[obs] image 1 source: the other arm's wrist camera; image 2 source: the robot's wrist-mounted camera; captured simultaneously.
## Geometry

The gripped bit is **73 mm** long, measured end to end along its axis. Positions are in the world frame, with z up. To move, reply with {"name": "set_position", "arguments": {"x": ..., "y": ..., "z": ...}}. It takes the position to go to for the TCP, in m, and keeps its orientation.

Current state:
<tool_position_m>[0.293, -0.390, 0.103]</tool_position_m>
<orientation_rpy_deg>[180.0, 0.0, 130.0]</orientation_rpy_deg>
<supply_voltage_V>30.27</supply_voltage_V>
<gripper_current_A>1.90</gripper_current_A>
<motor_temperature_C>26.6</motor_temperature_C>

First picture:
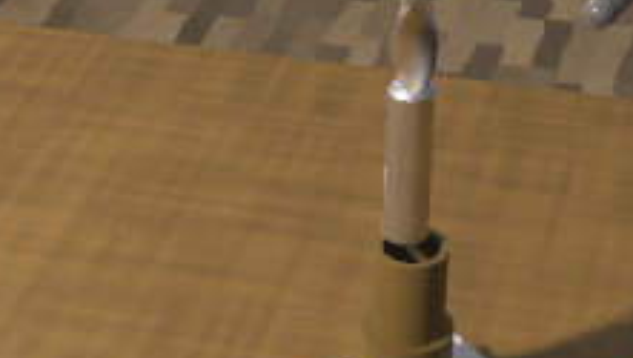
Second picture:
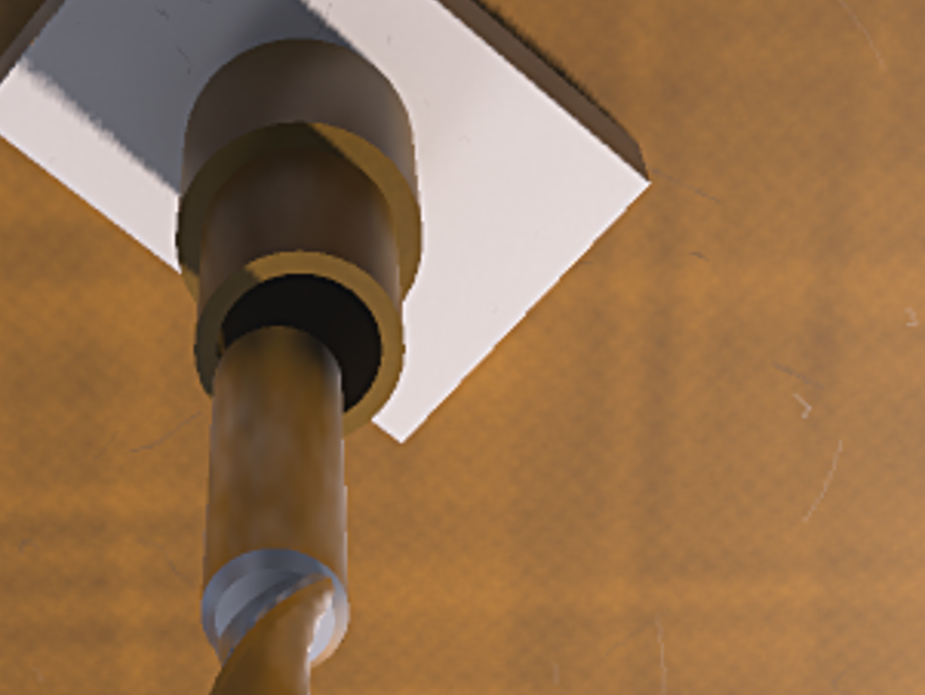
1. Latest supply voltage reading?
30.27 V
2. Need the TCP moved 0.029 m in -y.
{"name": "set_position", "arguments": {"x": 0.293, "y": -0.419, "z": 0.103}}
